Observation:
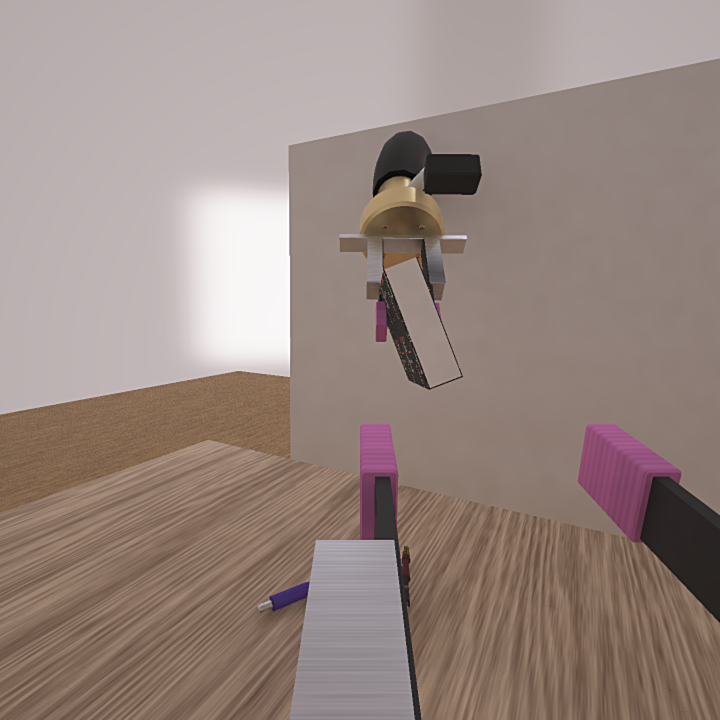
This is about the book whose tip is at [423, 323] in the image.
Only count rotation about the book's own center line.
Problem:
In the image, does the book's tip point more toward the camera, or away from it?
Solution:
Toward

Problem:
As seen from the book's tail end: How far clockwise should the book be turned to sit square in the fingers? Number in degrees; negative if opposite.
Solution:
-22

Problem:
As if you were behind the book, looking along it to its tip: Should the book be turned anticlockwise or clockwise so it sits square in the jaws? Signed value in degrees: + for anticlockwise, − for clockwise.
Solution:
22

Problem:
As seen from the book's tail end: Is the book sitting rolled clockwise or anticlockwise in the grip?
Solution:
Clockwise
